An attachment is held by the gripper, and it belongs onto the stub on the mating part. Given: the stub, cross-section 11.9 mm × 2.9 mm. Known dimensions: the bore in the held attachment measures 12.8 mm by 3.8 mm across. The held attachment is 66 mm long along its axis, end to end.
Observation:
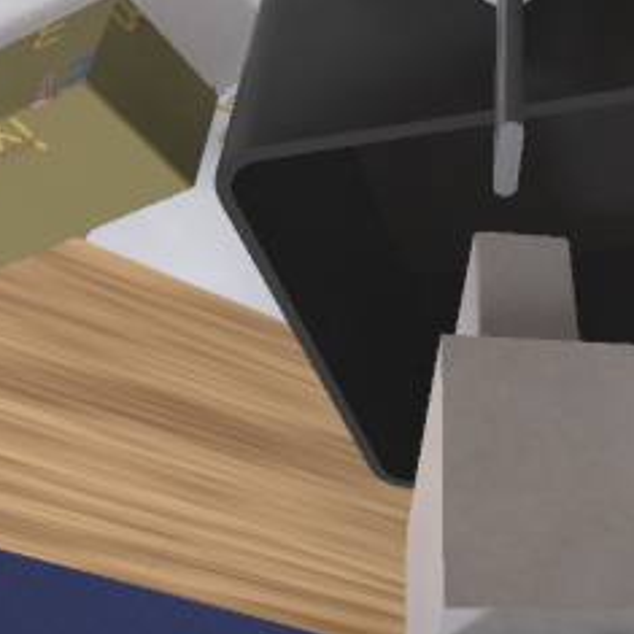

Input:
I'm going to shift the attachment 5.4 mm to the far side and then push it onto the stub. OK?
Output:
No. Tilt the attachment's tail end 2.8 deg left, pivoting on its leading end. Twist it 3.6 deg counterclockwise, as seen from its tail end. Then make that move, and push it straight on.
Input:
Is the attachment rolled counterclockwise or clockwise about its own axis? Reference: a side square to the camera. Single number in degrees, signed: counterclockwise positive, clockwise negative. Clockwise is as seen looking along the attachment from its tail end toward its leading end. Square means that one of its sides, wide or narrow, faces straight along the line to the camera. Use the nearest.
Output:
-10.8
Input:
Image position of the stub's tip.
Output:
(508, 159)
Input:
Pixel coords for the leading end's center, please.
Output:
(508, 294)
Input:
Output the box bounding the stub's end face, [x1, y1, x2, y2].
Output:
[492, 121, 524, 195]
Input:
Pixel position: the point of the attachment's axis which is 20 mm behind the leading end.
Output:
(518, 462)
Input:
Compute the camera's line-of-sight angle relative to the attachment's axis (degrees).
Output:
49.4
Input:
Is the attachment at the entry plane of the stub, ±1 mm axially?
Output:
No
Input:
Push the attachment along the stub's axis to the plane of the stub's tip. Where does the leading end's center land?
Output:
(509, 125)
